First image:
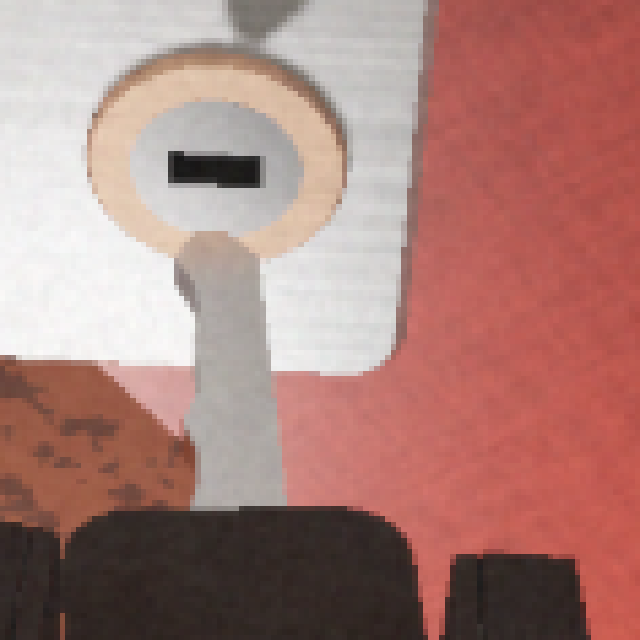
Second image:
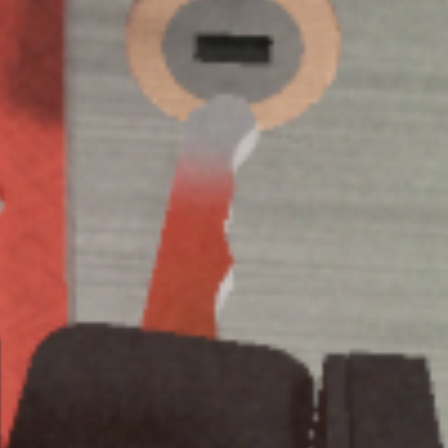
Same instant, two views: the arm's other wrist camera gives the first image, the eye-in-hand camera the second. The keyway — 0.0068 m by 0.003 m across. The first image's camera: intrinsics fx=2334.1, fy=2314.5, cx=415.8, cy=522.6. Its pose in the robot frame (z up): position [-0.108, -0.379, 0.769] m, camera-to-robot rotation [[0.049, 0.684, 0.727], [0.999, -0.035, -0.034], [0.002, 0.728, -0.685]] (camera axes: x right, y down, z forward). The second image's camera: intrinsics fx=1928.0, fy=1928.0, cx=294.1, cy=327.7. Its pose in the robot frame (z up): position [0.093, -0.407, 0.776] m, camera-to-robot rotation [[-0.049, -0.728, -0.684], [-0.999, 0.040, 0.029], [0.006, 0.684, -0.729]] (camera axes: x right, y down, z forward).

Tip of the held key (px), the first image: (209, 245)
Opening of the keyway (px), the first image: (216, 170)
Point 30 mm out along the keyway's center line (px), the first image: (189, 464)
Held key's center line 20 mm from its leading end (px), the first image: (225, 435)
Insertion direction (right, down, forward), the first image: [0.00, -0.73, 0.69]
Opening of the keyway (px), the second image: (232, 48)
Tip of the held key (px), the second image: (231, 107)
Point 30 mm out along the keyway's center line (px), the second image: (226, 276)
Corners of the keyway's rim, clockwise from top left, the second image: (194, 32), (272, 36), (270, 65), (193, 60)
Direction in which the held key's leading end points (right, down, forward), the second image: [0.11, -0.71, 0.69]
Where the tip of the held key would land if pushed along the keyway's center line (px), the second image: (232, 49)
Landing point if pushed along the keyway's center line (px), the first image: (216, 169)
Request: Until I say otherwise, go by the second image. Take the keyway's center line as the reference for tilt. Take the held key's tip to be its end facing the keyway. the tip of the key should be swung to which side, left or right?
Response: left
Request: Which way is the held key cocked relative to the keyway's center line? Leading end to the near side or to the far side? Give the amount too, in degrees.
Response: Near side, 3°
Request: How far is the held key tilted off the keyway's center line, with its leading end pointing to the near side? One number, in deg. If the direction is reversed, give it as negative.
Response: 3
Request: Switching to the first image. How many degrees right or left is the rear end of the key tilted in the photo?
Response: 6° right.
